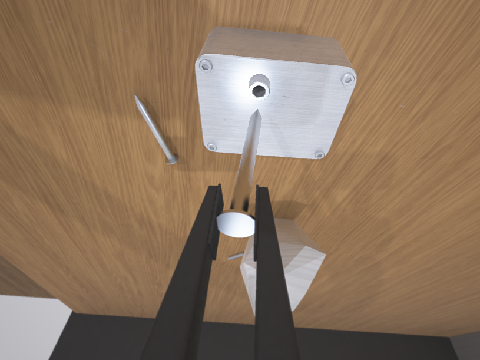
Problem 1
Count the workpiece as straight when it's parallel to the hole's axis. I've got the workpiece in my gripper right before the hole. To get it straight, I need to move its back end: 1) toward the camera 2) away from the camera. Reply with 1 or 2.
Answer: 2

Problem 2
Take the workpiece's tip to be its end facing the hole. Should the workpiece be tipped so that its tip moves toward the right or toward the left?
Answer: Its tip should move toward the left.

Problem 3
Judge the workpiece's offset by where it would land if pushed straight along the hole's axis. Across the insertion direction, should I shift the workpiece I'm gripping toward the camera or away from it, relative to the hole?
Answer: I should shift it toward the camera.
